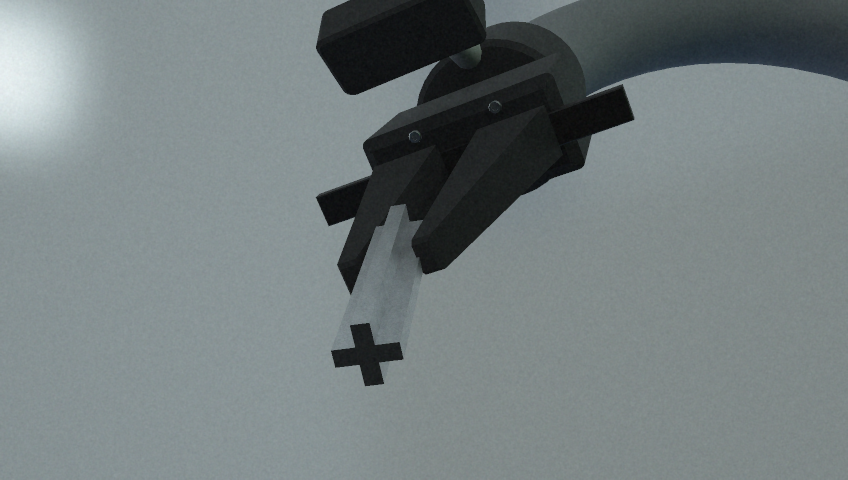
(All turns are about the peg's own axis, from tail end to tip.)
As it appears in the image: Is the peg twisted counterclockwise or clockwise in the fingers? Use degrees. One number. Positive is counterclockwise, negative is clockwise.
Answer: -13

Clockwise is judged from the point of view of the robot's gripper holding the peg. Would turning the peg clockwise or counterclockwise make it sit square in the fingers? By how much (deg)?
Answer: 13° clockwise

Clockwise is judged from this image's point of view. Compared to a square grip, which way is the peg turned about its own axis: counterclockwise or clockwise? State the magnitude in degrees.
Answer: 13° clockwise

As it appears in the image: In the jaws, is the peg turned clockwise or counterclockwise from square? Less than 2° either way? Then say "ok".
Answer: Clockwise
